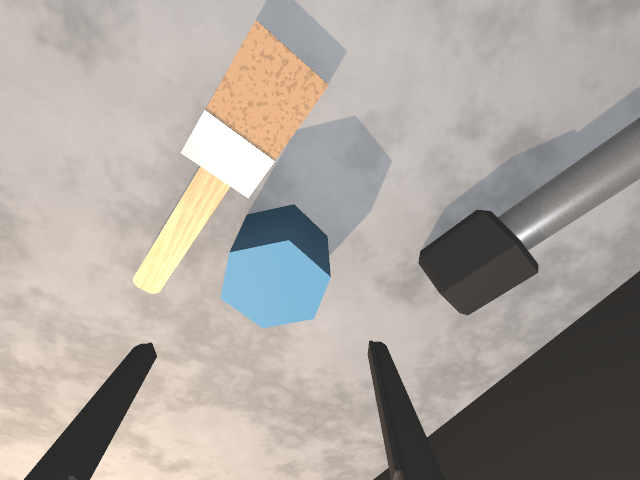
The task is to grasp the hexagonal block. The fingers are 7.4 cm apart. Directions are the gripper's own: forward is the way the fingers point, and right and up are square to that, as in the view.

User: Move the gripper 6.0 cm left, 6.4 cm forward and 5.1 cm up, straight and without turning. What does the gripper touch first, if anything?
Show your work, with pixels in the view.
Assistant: Path of the gripper's tip: (262, 348) to (139, 155)
Height above the table: 9.8 cm to 3.4 cm
Nothing is in the way.
Answer: Nothing
